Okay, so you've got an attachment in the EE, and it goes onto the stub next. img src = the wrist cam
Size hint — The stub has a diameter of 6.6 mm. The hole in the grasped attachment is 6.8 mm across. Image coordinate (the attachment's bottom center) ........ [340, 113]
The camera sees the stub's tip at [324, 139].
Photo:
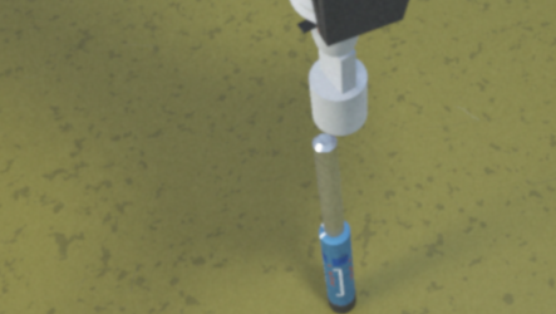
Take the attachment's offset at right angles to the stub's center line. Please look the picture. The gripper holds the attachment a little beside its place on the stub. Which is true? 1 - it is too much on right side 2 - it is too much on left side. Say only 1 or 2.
1
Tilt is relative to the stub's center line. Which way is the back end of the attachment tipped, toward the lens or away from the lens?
Toward the lens
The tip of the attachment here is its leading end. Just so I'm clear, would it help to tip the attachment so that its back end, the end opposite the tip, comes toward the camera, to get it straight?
No
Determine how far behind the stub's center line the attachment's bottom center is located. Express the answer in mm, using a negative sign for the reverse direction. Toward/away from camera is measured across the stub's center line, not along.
1.8
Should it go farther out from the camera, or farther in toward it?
Farther in toward the camera, 1.8 mm.
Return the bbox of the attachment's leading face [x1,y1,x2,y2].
[313, 90, 367, 136]
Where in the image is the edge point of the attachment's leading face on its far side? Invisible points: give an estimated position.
[337, 90]
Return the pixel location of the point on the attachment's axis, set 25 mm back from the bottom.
[337, 55]
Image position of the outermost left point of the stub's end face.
[316, 140]
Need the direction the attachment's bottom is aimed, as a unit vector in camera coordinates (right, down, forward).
[-0.03, 0.59, 0.81]
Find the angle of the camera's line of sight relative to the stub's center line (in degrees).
38 degrees
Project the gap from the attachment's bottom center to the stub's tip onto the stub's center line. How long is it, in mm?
8.1 mm
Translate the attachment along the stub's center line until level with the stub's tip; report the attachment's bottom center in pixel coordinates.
[341, 132]
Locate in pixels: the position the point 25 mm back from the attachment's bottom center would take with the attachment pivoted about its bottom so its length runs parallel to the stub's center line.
[334, 45]
